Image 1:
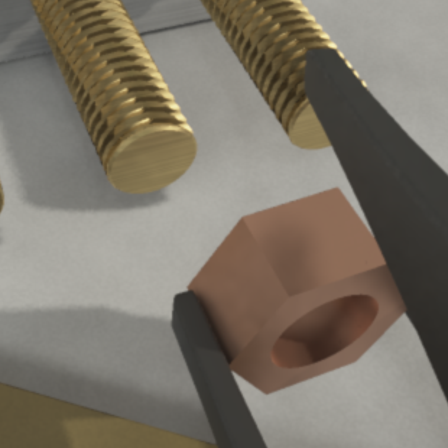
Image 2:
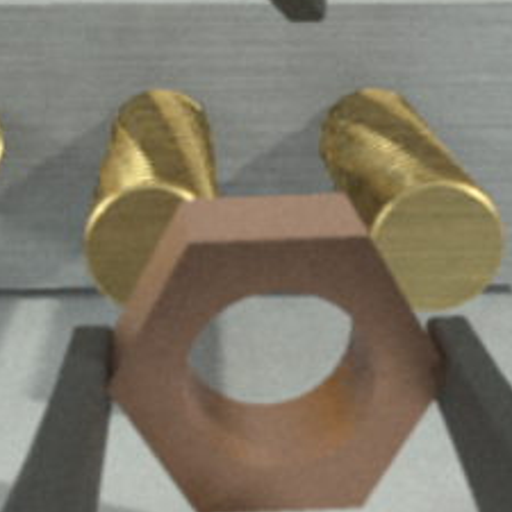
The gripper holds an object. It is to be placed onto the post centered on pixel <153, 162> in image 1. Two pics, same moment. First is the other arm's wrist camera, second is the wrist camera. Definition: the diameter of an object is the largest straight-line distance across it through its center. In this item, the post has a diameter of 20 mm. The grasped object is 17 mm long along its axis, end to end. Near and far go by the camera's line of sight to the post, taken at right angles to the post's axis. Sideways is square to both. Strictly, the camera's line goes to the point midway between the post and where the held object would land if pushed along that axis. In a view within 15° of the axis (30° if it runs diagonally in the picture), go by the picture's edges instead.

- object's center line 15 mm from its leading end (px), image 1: (319, 322)
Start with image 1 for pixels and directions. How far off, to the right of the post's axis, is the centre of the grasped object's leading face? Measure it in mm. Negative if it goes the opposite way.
+12.9
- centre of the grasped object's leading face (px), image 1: (278, 255)
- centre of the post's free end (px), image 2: (152, 251)
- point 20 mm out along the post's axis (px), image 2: (148, 299)
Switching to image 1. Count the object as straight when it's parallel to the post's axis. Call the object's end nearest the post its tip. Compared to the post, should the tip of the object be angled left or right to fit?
Right.
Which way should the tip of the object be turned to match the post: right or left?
Right
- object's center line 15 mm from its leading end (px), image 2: (277, 375)
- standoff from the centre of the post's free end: 27.8 mm
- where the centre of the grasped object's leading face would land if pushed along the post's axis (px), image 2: (253, 254)
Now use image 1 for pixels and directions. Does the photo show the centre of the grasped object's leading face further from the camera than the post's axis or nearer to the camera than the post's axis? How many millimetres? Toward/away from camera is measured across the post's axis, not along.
further, 5.9 mm
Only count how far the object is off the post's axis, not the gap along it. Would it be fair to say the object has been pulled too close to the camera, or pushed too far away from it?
pushed
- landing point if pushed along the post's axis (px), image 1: (218, 148)
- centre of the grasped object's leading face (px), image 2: (265, 325)
